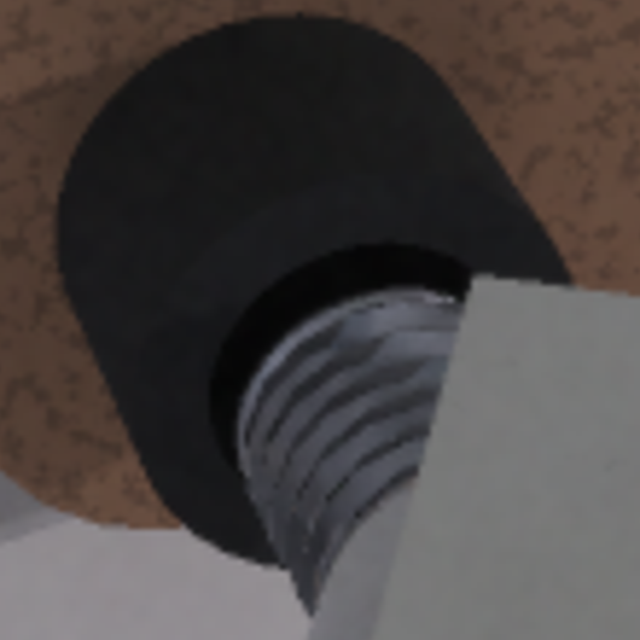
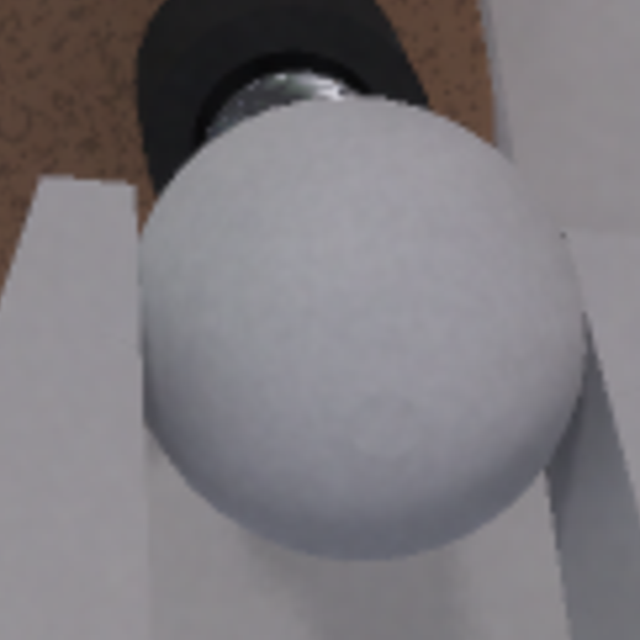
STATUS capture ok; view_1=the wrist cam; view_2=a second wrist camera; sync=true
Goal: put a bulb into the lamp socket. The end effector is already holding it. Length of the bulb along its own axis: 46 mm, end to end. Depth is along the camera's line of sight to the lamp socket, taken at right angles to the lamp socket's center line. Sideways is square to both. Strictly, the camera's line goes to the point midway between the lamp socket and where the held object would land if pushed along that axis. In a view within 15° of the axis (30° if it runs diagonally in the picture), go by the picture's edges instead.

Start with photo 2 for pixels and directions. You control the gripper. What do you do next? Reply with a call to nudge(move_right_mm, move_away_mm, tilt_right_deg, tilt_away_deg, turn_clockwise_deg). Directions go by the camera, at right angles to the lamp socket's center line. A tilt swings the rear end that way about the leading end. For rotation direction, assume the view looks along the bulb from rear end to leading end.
nudge(0.0, -0.1, 0, 0, 0)
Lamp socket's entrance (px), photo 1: (362, 381)
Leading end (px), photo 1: (375, 410)
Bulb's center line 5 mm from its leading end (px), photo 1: (409, 472)
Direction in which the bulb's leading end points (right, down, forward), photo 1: [-0.36, -0.65, 0.67]
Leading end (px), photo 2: (293, 155)
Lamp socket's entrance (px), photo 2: (289, 143)
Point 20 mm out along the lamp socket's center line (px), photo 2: (323, 243)
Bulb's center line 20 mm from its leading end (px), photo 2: (328, 257)
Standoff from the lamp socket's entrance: 2.2 mm
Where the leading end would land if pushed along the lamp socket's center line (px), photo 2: (290, 145)
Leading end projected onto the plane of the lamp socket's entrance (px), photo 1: (360, 383)
